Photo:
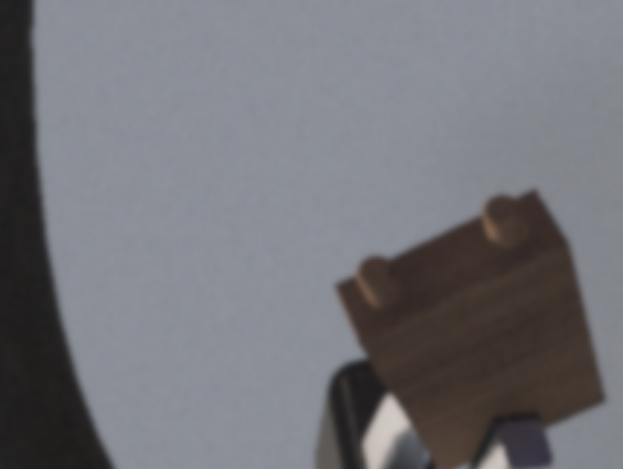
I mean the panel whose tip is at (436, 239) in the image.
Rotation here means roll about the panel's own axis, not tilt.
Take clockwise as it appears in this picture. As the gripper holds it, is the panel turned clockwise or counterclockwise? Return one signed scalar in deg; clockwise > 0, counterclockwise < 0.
-10.3
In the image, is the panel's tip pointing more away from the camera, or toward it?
Toward
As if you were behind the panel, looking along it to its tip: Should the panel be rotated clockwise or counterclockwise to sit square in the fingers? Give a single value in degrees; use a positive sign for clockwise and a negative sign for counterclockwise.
-10.3
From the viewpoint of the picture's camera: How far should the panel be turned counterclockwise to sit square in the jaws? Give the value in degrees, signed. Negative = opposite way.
-10.3
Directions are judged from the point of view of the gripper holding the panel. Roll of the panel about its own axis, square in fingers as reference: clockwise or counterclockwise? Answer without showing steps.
Clockwise
